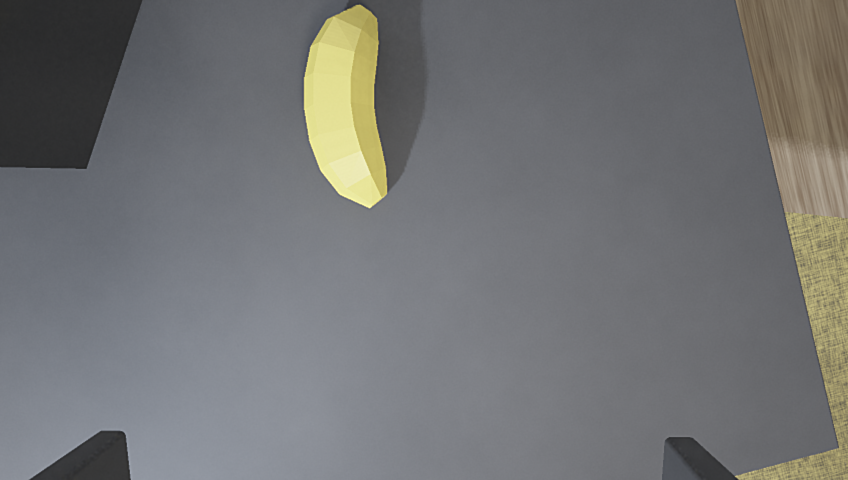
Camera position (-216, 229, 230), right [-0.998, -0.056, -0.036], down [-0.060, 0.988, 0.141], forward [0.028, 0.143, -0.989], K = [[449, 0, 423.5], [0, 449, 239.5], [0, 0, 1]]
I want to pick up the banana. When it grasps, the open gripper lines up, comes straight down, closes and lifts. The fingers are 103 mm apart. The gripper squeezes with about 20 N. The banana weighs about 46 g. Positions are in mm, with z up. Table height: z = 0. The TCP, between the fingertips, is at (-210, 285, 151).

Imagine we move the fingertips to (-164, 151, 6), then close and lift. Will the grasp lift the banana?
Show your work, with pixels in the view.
Open fingertips: (234, 5) and (450, 0)
Their height above the table: 6 mm
Way in: clear.
The fingers overlap it by 9 mm from their tips.
They meet a corner or a slope.
That's too steep for friction to hold.
Answer: No.

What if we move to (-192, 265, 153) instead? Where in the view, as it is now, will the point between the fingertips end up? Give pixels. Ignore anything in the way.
(299, 368)

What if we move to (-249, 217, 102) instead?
(562, 138)
